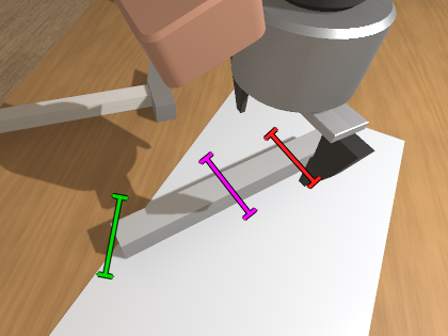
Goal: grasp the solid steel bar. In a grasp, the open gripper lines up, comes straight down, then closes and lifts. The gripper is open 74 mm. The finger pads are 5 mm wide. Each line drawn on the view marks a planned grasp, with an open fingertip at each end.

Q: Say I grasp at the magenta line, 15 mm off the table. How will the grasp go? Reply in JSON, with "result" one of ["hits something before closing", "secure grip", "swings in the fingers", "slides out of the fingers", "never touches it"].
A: {"result": "secure grip"}
